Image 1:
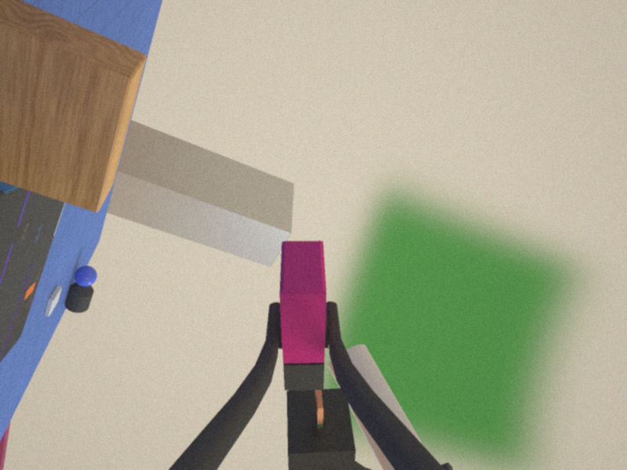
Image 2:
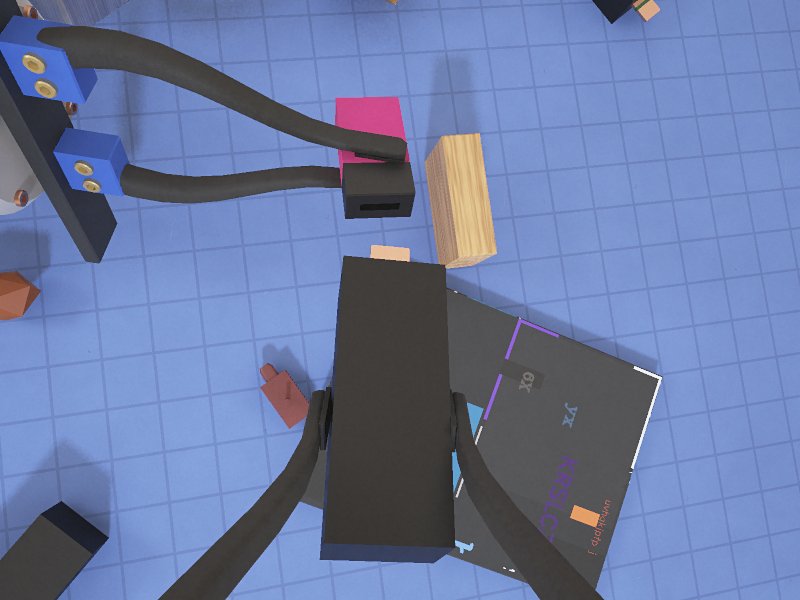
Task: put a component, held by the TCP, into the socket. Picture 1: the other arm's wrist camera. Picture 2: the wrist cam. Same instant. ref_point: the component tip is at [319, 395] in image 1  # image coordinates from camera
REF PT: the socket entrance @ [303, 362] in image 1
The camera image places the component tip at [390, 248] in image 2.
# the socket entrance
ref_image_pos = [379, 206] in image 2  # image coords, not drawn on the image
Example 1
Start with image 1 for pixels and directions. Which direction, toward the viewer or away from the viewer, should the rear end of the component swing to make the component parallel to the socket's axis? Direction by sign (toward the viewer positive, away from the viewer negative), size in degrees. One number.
-8

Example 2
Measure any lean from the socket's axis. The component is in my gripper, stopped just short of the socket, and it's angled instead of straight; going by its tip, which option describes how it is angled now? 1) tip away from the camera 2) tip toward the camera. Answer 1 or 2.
1

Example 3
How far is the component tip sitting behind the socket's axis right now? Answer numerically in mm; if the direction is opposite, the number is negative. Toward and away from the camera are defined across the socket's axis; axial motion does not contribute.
0.4

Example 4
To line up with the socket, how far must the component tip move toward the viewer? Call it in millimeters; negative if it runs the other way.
0.4

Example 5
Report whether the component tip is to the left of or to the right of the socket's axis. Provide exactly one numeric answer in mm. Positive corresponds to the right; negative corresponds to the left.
4.8

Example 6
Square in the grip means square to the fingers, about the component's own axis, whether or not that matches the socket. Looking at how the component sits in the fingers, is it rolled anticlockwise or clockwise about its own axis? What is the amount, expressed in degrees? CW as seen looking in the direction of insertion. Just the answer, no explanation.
7° clockwise
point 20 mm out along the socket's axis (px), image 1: [304, 401]
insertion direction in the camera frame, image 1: [0.01, -0.79, -0.61]
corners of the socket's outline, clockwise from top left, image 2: [360, 204], [400, 203], [398, 209], [359, 210]
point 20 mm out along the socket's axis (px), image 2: [388, 266]
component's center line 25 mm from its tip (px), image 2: [388, 333]
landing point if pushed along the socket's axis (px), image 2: [382, 196]
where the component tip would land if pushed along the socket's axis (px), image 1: [320, 361]

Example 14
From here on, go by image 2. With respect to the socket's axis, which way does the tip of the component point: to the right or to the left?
right

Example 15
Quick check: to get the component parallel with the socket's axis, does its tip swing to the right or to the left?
left
